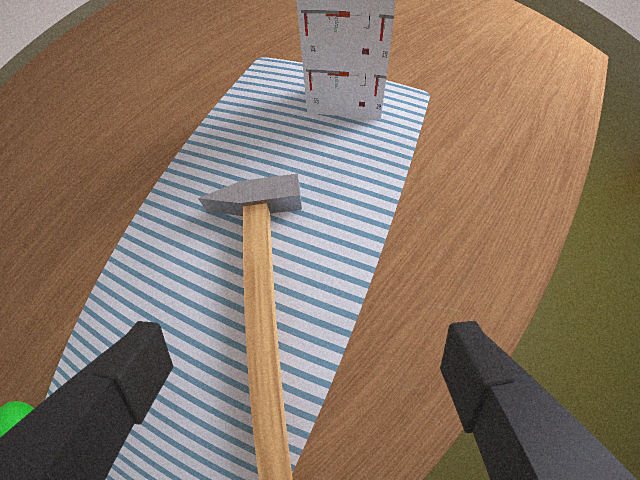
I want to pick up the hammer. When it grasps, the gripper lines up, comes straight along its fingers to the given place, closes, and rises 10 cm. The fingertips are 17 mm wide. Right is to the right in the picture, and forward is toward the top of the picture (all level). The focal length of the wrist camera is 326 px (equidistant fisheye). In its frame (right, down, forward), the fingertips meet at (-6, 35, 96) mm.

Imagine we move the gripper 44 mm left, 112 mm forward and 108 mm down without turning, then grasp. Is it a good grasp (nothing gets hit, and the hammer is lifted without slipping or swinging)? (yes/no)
yes

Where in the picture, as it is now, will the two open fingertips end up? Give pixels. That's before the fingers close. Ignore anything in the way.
(203, 217) and (319, 214)
